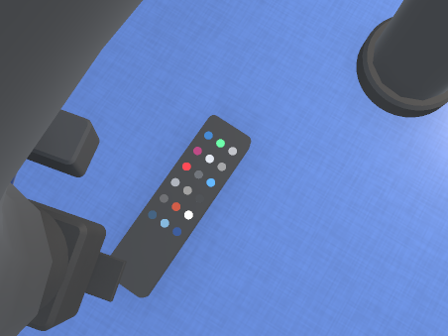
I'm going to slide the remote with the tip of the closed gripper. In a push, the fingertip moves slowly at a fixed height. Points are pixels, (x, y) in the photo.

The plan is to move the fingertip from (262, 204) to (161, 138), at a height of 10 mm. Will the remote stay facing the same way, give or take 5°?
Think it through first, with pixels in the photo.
In the photo, it goes mostly left.
The center of mass is at (179, 204).
The push's line passes above the center of mass.
Pushing left, above the center of mass, turns it counterclockwise.
Answer: No
